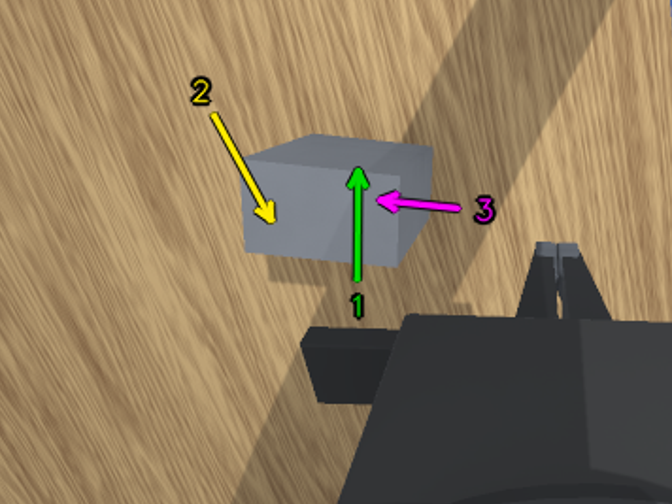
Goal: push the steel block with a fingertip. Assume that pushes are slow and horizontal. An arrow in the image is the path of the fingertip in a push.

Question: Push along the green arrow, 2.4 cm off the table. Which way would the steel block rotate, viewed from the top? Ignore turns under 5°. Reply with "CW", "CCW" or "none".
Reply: none
